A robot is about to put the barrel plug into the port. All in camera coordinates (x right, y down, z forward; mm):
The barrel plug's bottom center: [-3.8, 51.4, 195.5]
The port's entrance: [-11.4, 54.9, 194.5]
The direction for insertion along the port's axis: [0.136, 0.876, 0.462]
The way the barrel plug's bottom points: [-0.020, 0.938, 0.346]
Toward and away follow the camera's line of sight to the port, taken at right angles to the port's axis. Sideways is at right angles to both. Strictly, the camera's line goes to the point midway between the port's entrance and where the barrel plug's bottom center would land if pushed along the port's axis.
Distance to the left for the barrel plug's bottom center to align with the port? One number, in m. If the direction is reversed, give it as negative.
+0.0083
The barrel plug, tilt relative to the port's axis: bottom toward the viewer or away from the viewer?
Toward
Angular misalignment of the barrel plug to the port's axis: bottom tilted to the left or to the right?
Left
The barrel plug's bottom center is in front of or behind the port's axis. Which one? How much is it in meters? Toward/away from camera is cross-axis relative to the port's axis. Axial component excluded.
0.0011 m behind
